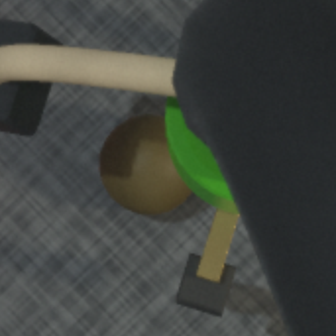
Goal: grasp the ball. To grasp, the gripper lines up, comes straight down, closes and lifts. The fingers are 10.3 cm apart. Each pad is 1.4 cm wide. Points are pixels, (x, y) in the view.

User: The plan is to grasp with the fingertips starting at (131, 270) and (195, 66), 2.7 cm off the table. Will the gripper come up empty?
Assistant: No
